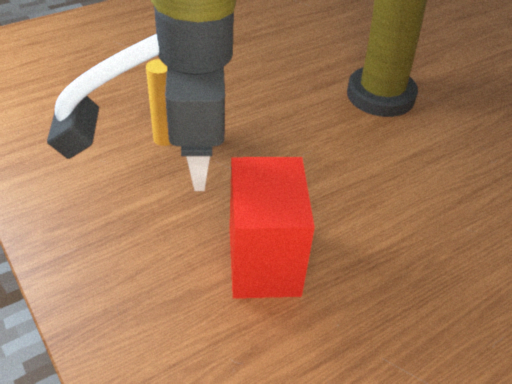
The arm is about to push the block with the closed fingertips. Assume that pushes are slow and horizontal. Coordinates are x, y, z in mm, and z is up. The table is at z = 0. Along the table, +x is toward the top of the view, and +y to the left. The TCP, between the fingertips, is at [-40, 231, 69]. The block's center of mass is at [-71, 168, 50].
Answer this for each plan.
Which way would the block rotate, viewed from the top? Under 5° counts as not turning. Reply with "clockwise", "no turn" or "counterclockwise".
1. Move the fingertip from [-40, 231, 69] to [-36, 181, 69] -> clockwise
